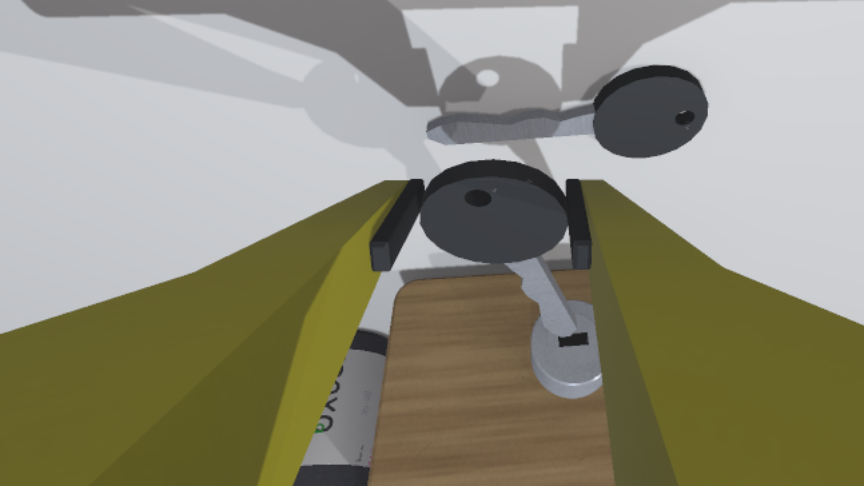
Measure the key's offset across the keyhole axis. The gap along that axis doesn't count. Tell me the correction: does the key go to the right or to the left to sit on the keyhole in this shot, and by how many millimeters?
To the right, 2 millimeters
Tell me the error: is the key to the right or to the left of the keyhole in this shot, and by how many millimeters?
To the left, 2 millimeters
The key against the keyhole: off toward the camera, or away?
toward the camera
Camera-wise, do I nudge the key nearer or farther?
farther
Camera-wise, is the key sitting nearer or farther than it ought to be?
nearer
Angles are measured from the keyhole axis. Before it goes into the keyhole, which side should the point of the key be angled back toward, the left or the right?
It should be angled back toward the left.
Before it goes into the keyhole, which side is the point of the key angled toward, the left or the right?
It's angled toward the right.
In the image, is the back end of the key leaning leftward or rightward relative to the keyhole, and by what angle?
Leftward, 17°
